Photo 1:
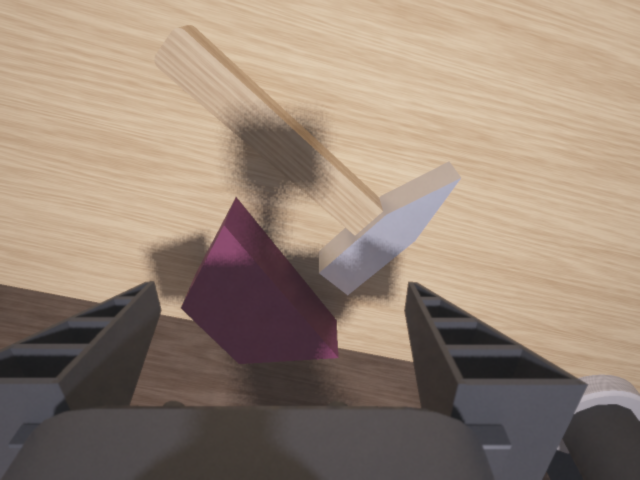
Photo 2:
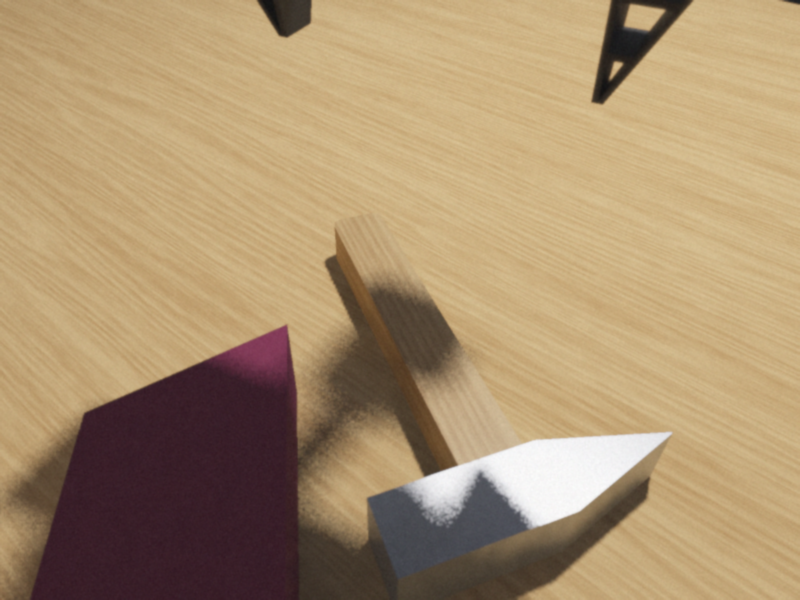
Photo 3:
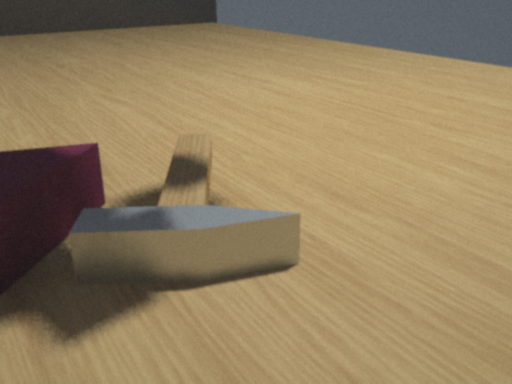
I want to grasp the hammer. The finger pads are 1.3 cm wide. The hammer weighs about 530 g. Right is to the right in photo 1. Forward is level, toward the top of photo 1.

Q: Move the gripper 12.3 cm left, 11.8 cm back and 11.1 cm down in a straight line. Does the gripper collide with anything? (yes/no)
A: yes
